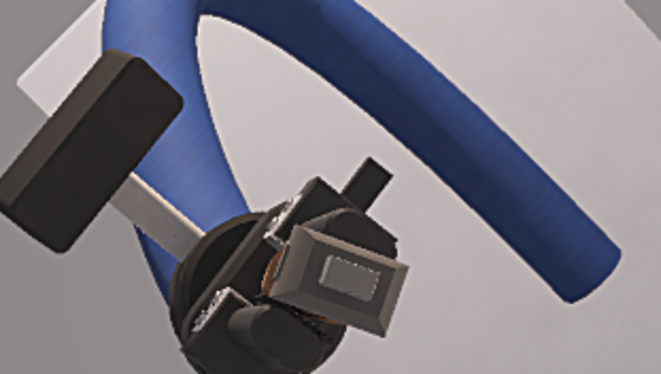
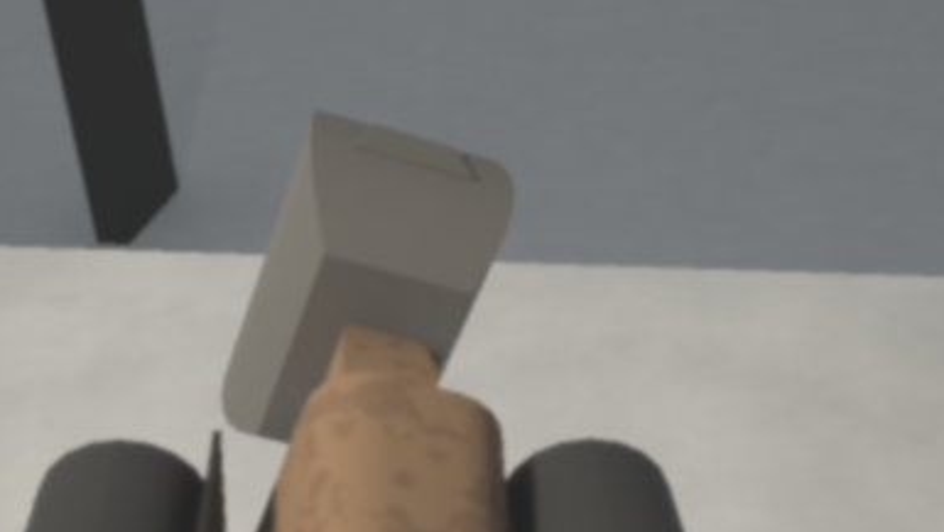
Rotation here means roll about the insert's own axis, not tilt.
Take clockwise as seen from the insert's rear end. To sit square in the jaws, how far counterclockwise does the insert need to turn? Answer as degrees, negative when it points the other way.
18
